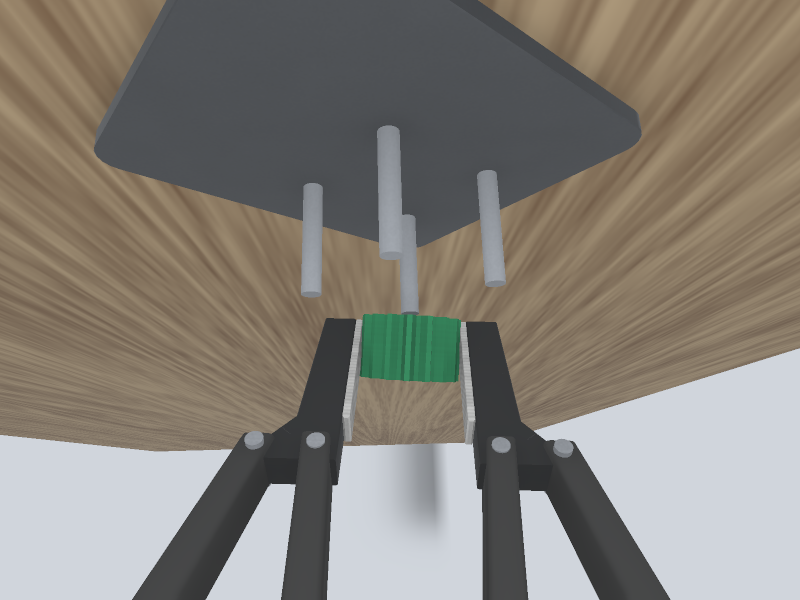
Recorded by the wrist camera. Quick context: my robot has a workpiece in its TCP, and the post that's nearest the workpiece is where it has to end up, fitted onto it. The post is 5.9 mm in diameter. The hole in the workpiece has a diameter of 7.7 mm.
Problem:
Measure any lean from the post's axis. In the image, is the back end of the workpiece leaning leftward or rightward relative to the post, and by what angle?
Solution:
Leftward, 5°
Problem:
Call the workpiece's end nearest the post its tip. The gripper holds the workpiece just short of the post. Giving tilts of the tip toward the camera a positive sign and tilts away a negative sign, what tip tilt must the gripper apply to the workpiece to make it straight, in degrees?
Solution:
-12°
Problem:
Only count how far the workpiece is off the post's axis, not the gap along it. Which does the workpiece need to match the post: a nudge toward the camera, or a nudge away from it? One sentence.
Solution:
It needs a nudge away from the camera.
